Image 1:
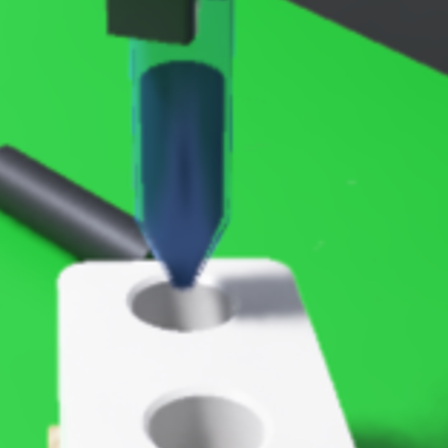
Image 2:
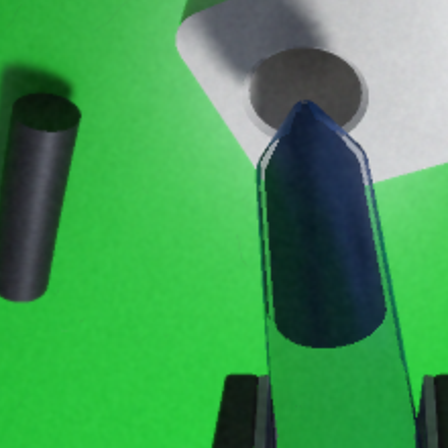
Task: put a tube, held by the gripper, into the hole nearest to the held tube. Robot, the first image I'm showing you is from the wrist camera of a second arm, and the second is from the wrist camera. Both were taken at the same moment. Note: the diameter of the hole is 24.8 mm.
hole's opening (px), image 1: [182, 301]
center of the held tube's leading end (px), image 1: [183, 285]
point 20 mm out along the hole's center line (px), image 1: [185, 228]
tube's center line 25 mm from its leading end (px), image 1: [182, 198]
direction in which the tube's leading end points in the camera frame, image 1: [0.02, 0.87, 0.50]
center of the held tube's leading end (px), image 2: [304, 110]
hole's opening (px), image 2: [305, 97]
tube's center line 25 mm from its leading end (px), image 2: [314, 189]
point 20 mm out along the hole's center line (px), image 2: [301, 156]
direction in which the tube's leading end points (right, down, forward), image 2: [-0.11, -0.84, 0.54]
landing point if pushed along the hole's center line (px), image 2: [305, 97]
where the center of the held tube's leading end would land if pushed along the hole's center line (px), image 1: [182, 301]
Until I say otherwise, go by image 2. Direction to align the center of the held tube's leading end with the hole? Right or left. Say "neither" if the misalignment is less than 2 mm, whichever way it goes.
neither
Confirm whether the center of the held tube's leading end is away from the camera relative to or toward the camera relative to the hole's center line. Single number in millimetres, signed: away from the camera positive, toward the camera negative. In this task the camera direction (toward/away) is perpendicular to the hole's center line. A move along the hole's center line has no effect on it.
0.0
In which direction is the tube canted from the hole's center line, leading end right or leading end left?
left
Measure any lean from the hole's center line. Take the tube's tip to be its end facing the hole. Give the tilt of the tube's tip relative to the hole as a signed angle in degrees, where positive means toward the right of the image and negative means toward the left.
-6°
